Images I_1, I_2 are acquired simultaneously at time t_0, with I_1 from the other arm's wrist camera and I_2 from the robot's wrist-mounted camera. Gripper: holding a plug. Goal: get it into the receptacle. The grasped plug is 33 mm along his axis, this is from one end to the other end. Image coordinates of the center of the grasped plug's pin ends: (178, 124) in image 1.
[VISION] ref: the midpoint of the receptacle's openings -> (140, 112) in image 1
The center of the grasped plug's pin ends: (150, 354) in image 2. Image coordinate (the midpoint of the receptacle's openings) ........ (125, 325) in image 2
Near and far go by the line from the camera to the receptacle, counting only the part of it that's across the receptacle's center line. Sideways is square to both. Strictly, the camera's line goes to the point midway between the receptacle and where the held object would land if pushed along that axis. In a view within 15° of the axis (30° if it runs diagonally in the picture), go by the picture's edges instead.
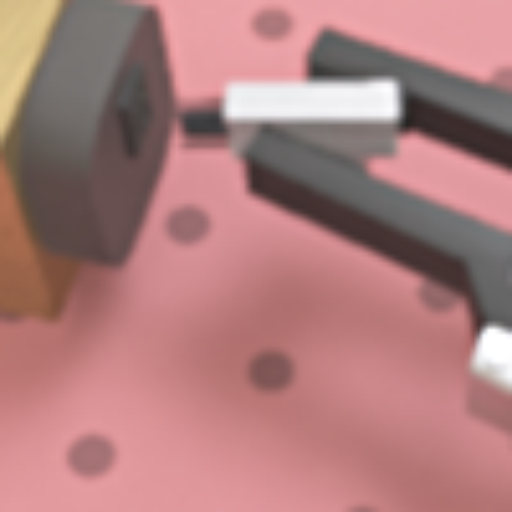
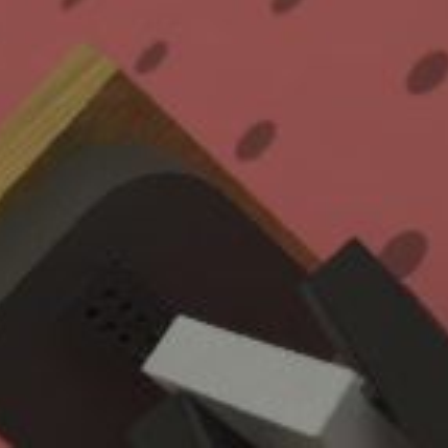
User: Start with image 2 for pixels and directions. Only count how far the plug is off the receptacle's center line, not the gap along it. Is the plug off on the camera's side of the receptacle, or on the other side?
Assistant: the other side
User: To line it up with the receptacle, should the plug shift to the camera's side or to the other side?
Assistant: the camera's side
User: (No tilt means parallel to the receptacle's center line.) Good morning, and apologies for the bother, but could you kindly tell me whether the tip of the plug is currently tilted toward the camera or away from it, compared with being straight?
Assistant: Away
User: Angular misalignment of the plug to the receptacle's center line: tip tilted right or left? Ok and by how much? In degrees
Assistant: Left, 15°
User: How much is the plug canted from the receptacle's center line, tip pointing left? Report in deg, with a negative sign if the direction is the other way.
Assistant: +15
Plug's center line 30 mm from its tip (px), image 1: (378, 121)
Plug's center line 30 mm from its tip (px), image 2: (350, 428)
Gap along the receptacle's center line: 5.8 mm
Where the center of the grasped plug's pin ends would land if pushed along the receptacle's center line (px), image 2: (128, 330)
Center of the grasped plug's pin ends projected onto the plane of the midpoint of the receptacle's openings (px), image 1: (140, 116)
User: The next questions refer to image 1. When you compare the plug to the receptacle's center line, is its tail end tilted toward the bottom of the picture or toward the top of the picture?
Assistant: Up
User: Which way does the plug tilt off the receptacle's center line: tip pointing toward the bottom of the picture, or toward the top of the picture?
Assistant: Down
